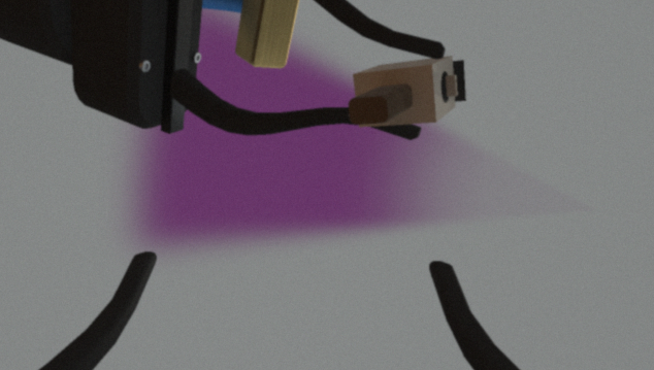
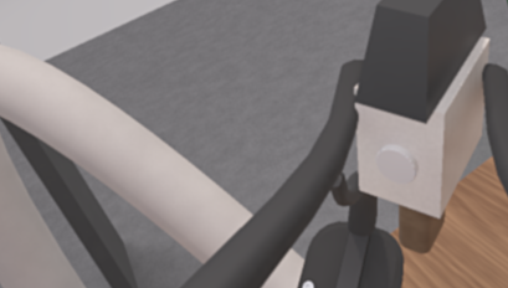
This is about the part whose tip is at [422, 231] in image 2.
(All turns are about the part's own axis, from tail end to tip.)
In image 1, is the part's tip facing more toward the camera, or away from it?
Toward
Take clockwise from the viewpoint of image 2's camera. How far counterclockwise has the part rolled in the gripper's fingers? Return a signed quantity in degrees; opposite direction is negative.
-21
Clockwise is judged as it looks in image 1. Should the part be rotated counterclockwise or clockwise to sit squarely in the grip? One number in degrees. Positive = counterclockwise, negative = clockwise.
-21
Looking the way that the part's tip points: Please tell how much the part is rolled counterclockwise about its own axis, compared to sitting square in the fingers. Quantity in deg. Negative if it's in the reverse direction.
-21
